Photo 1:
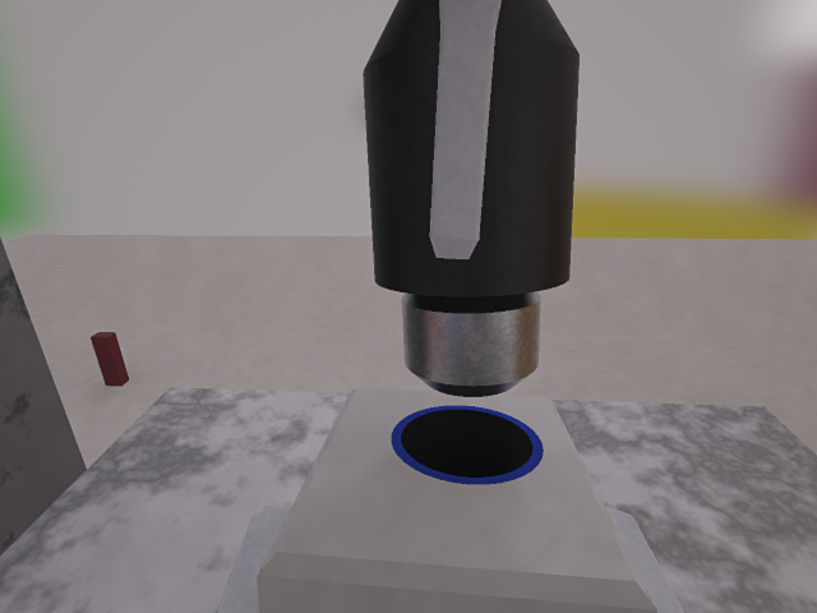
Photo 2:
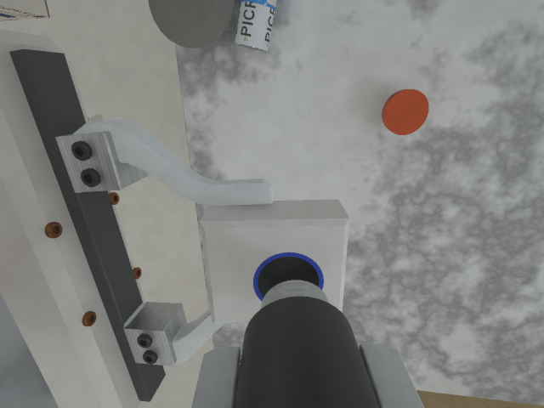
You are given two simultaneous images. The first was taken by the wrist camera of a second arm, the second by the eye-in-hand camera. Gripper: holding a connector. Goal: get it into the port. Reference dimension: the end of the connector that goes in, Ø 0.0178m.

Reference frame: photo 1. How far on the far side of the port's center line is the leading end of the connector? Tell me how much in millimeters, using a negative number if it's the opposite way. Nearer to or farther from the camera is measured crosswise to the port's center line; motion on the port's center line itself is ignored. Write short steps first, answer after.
Photo 1: tip at (470, 377), port at (465, 438)
Photo 2: tip at (294, 303), port at (288, 283)
Let g be the gap along the axis, d the offset away from photo 1's camera, and s the offset to the right in photo 1
s ≈ 0.2 mm
In photo 1 it looks 8.1 mm out along the axis: 0.87 g + 0.49 d = 8.1
In photo 2 it looks 1.2 mm across the axis (right is positive): 0.99 d - 0.13 s = 1.2
Solving: g = 8.6 mm, d = 1.2 mm
Answer: 1.2

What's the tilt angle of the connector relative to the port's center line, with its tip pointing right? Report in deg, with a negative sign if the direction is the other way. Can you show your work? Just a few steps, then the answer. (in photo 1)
Tip at (470, 377)
10 mm back along its center line: (469, 306)
If it were straight, that would be at (474, 305)
The difference has a component of 4.2 px left
At about 7.72 px/mm, that's 4.2 / 7.72 = 0.5 mm
Its rear end leans asin(0.5 / 10) = 3° that way, so its tip points right
Answer: 3

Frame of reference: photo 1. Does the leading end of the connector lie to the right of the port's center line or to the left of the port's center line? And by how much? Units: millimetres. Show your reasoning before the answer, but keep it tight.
Tip at (470, 377), port at (465, 438)
Gap along the axis ≈ 8.6 mm
Pushed straight in, it lands at (467, 434)
Its miss has a component of 1.3 px right
Scale that way ≈ 7.26 px/mm
Offset = 1.3 / 7.26 = 0.2 mm
Answer: right, 0.2 mm
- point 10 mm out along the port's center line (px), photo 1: (469, 370)
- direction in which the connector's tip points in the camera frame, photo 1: [0.04, 0.97, 0.24]
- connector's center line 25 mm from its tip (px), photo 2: (302, 386)
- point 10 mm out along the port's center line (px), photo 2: (290, 306)
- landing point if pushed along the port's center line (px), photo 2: (292, 283)
